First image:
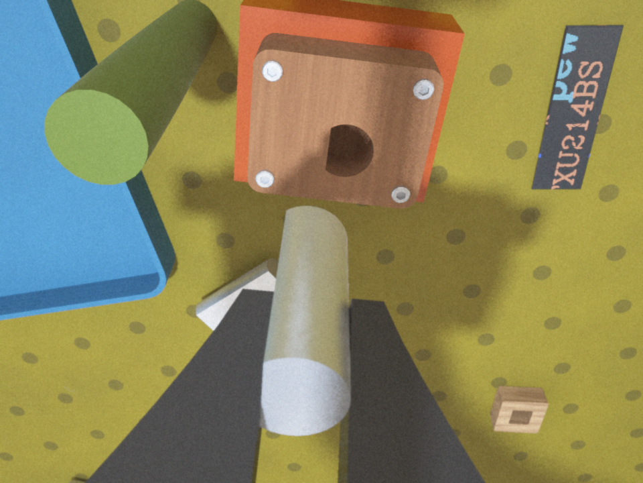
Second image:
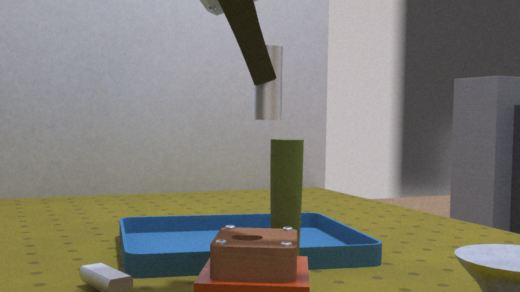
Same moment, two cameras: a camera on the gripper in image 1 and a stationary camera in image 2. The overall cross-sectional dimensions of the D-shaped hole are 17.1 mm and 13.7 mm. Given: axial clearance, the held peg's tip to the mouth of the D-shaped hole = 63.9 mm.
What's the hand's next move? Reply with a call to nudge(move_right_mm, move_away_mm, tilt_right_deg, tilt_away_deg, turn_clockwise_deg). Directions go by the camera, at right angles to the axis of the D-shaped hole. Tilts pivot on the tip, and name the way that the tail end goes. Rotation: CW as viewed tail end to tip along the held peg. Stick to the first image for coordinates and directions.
nudge(8.4, 10.2, 0, 0, 1)
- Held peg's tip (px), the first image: (307, 240)
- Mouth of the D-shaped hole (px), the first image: (345, 151)
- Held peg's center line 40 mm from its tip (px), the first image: (293, 398)
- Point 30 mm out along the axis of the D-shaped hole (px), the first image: (345, 201)
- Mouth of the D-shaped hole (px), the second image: (247, 237)
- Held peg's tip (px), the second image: (267, 119)
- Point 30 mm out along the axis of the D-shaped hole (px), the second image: (247, 182)
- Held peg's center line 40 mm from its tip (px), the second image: (268, 47)
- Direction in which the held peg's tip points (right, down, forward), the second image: [-0.02, 1.00, 0.05]
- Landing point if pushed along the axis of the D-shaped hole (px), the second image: (265, 234)
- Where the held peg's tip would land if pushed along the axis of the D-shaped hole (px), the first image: (317, 118)
